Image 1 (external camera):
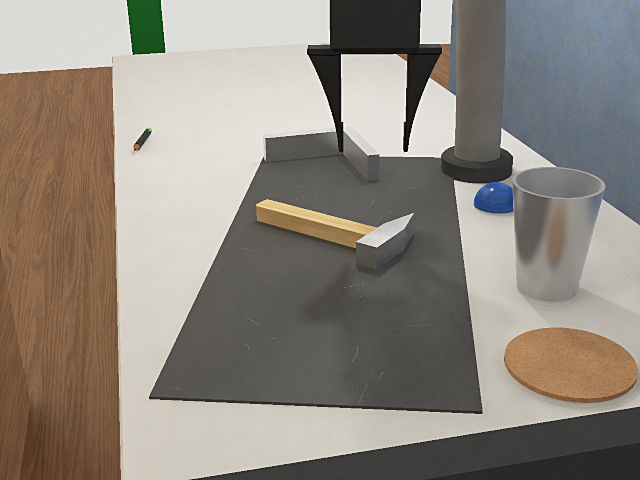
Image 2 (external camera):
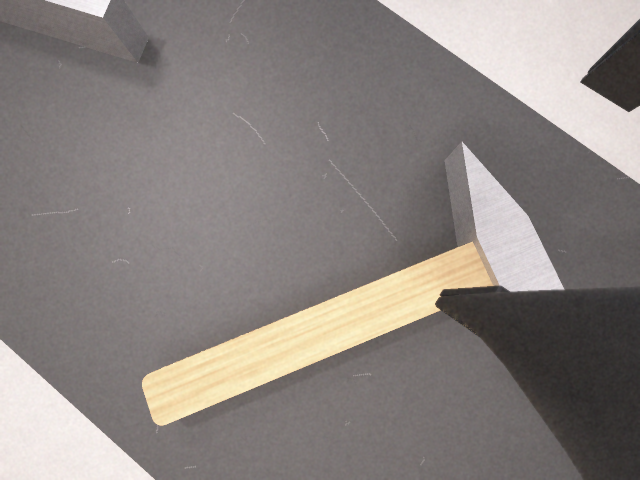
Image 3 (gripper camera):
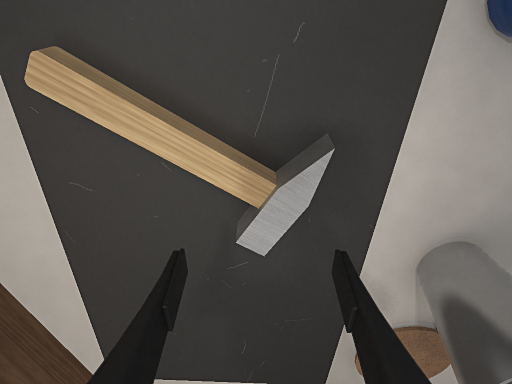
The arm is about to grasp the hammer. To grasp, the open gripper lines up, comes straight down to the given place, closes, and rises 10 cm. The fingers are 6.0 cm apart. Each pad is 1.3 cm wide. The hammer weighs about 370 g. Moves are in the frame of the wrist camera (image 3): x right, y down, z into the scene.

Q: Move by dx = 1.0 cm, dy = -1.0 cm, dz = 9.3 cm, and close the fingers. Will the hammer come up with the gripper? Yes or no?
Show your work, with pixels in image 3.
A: Open fingertips: (229, 216) and (314, 217)
Their height above the table: 1.5 cm
Way in: clear.
The fingers overlap it by 0.9 cm from their tips.
Width at the pads: 3.6 cm
Once gripped, the pads press on it about 10° from head-on.
Weight: about 370 g
Center of mass: (269, 197), 1.4 cm horizontally from the middle of where it's gripped
The pads can hold that.
Answer: Yes
